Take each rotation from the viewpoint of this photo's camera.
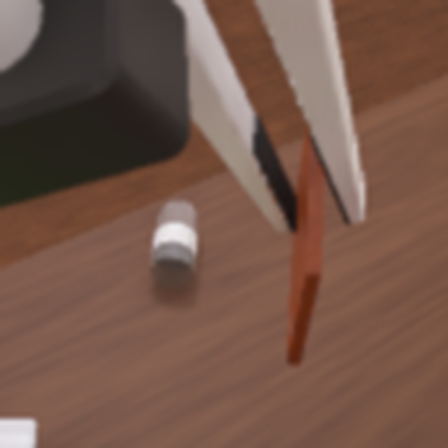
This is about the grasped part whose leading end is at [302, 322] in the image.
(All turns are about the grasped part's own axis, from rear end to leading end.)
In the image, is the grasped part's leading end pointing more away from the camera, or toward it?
Toward
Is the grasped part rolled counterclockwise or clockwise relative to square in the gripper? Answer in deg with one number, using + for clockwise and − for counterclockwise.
23
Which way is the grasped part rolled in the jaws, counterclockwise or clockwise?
Clockwise
